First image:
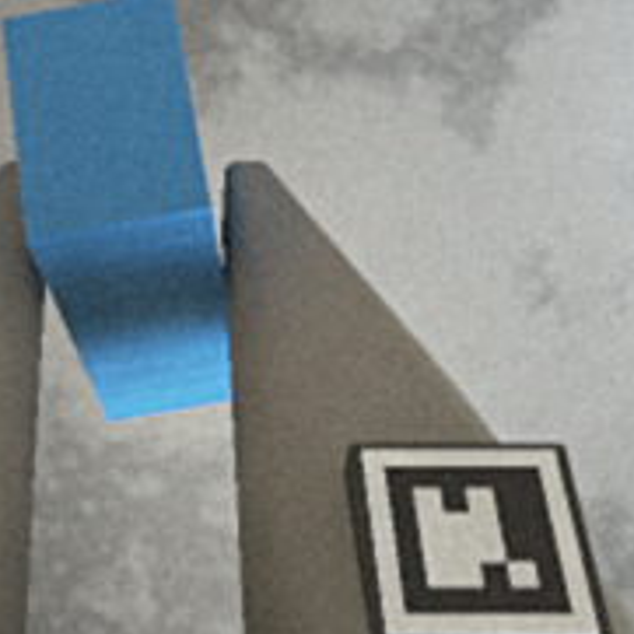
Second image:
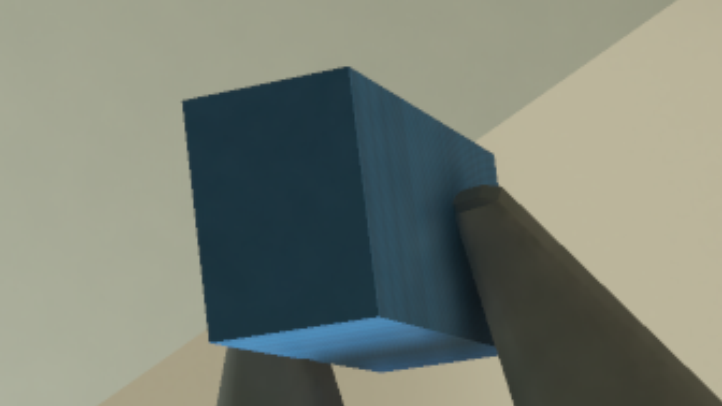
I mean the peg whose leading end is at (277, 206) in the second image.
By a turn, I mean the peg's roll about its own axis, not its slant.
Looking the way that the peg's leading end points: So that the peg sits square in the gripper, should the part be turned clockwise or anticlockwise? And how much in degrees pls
clockwise, 8°

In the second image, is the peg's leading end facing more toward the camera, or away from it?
toward

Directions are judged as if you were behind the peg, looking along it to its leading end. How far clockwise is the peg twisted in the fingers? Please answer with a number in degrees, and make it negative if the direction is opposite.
-8

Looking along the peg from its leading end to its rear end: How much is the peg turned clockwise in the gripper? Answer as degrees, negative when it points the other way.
8
